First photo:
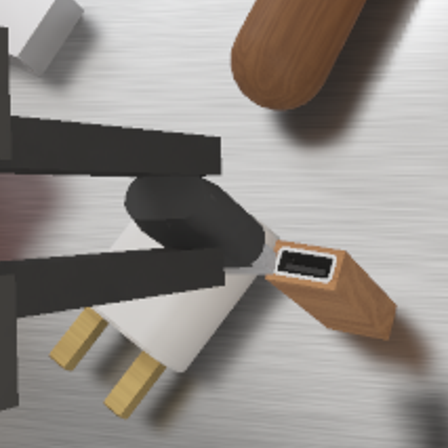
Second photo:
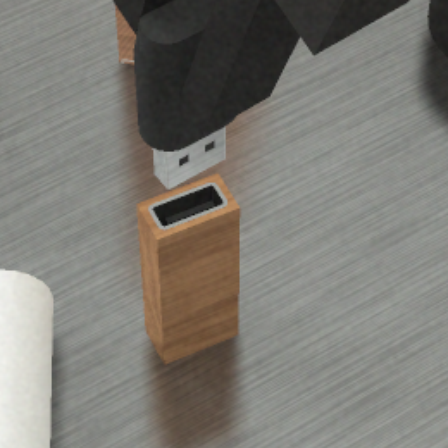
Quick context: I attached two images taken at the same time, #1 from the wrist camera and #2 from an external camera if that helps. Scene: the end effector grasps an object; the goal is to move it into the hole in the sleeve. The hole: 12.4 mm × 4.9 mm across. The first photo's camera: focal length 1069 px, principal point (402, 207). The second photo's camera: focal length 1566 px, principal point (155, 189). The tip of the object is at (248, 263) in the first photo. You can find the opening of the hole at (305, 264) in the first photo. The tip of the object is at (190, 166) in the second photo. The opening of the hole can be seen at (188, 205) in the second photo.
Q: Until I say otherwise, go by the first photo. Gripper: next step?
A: Twist the object 9.0° clockwise, as seen from its tail end. Move the object 4 mm right and 6 mm up in the image. Then guide it straight in.
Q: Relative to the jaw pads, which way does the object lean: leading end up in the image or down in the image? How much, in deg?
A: Down, 21.9°
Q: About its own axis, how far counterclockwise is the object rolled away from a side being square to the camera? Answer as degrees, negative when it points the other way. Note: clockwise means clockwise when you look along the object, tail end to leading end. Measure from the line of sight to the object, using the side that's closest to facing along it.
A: 35.0
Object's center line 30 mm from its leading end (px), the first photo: (181, 209)
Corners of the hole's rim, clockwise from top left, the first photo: (282, 249), (334, 258), (328, 279), (276, 270)
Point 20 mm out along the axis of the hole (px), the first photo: (270, 233)
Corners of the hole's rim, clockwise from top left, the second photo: (151, 208), (212, 184), (224, 203), (163, 227)
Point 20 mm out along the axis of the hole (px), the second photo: (185, 134)
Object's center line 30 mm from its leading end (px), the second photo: (186, 43)
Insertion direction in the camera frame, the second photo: [0.04, 0.63, 0.78]
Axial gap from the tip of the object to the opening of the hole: 20 mm
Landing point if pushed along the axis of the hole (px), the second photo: (192, 239)
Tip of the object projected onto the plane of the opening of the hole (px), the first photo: (285, 293)
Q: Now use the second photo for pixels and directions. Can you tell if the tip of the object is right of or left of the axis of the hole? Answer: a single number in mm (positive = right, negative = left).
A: 1
